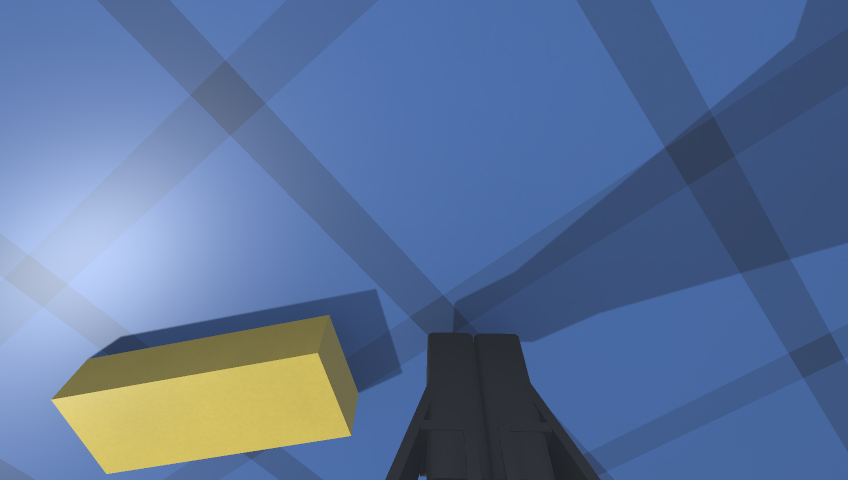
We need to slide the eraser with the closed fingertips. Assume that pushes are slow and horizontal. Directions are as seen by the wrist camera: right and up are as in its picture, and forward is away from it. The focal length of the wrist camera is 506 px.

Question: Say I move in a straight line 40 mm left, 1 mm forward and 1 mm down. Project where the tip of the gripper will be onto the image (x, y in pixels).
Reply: (267, 354)

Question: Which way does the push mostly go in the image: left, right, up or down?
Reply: left

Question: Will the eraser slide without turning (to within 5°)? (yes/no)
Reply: no

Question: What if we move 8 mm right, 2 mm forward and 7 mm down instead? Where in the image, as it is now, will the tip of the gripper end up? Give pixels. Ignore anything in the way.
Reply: (513, 387)
